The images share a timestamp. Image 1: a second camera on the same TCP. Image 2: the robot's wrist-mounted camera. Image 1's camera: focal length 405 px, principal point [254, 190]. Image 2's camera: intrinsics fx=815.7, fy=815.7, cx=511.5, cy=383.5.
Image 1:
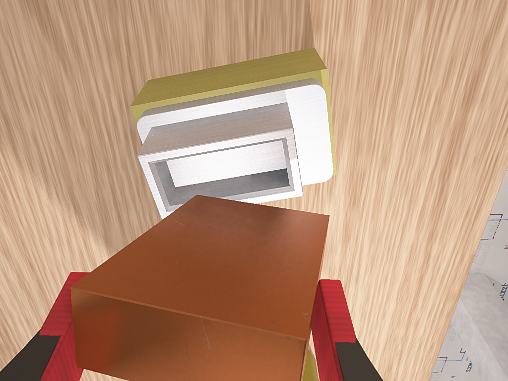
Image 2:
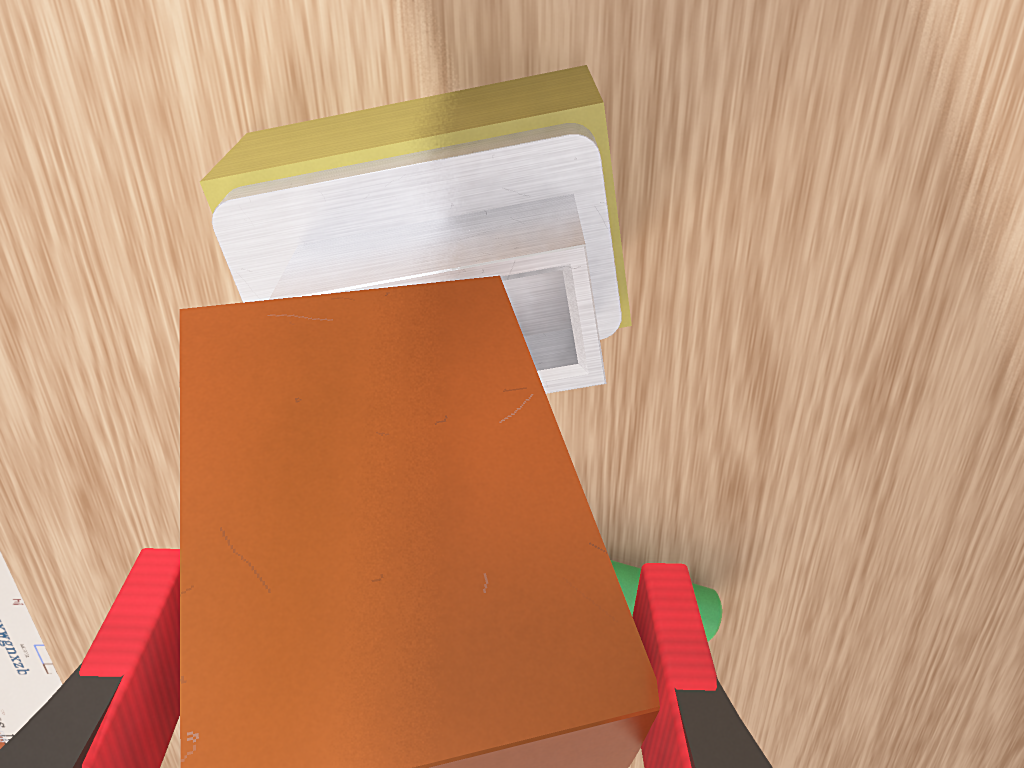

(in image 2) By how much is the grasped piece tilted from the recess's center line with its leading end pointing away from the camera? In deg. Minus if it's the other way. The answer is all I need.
-13
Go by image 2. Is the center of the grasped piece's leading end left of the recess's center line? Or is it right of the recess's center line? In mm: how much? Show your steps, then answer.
Leading end at [350, 335], recess at [442, 345]
Gap along the axis ≈ 21.5 mm
Pushed straight in, it lands at [365, 288]
Its miss has a component of 87.0 px left
Scale that way ≈ 4.54 px/mm
Offset = 87.0 / 4.54 = 19.2 mm
Answer: 19.2 mm left
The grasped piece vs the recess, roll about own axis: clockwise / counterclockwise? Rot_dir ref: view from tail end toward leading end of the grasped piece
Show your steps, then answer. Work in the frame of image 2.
Across its leading end, its midline runs from [192, 354] to [494, 318]
Matched to the recess, that would run from [204, 378] to [493, 293]
So it's rolled about 14° clockwise
Answer: clockwise
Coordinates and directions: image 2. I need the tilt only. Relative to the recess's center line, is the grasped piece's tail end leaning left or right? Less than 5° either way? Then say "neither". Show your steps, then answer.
Leading end at [350, 335]
50 mm back along its center line: [393, 556]
If it were straight, that would be at [296, 503]
The difference has a component of 104.2 px right
At about 6.75 px/mm, that's 104.2 / 6.75 = 15.4 mm
Its tail end leans asin(15.4 / 50) = 18° that way, so its leading end points left
Answer: right
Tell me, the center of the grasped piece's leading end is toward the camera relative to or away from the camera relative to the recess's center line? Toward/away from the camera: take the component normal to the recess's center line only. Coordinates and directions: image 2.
toward
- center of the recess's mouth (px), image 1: [223, 176]
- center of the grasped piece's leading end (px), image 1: [258, 229]
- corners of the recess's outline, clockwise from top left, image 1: [153, 165], [282, 142], [290, 188], [169, 208]
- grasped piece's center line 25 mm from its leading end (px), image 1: [244, 252]
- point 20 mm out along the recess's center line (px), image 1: [220, 200]
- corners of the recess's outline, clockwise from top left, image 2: [300, 320], [563, 273], [579, 368], [333, 409]
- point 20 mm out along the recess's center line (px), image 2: [437, 392]
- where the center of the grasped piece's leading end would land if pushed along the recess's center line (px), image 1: [257, 202]
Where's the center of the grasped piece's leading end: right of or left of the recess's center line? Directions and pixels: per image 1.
right
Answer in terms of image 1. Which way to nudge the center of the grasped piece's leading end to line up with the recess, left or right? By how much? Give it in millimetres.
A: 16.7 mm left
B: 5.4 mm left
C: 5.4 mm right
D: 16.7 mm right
A
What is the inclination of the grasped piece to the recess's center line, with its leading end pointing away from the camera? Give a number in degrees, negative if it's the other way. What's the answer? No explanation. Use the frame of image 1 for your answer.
16
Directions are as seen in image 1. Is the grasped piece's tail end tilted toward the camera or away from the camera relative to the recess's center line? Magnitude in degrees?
16° toward
